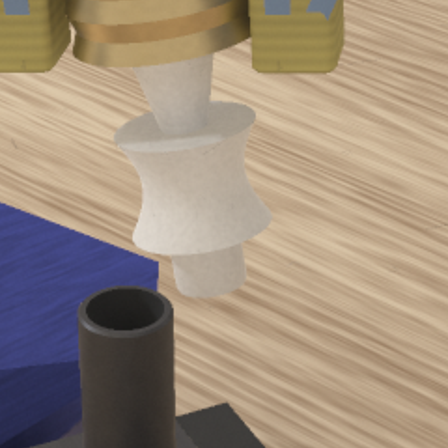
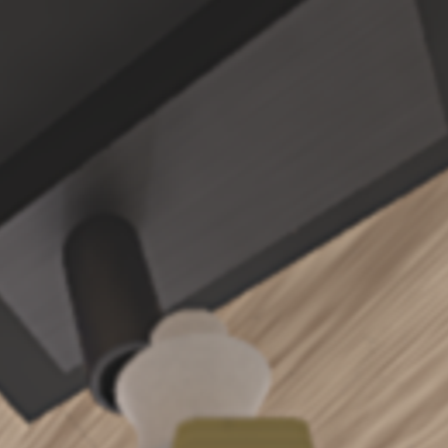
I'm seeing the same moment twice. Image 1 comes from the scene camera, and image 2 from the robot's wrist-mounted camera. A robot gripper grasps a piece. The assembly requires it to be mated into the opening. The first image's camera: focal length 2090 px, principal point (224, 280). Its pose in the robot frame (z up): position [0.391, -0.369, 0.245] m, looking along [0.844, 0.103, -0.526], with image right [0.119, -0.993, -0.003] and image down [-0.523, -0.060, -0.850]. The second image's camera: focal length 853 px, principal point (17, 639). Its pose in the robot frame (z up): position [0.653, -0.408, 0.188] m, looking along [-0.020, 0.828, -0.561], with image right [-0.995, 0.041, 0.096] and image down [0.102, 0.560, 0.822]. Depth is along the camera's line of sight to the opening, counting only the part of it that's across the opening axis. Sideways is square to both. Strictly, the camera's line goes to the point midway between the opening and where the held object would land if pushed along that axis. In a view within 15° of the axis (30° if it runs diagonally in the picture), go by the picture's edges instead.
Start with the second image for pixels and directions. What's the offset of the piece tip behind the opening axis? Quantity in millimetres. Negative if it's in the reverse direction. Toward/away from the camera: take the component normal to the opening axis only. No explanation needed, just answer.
-10.5
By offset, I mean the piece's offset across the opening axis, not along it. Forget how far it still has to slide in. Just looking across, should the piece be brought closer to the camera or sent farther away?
farther away
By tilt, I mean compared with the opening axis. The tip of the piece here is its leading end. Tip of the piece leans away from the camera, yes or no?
No
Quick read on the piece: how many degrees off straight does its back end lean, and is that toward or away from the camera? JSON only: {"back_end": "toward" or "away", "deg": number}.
{"back_end": "away", "deg": 7}
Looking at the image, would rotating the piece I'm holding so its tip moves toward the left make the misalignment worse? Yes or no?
No
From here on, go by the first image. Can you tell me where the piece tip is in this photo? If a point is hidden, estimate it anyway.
(212, 283)
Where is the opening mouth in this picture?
(125, 309)
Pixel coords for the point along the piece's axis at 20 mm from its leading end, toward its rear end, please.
(187, 143)
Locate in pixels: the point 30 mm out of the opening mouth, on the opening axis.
(118, 114)
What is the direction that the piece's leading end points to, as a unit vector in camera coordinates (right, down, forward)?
[0.16, 0.91, 0.38]
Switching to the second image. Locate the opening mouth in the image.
(134, 380)
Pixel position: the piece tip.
(188, 337)
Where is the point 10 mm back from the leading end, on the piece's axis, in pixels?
(193, 400)
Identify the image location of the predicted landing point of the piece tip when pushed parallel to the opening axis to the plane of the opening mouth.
(176, 299)
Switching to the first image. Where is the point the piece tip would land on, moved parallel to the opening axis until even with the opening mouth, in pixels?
(212, 333)
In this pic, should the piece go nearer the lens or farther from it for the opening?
Farther
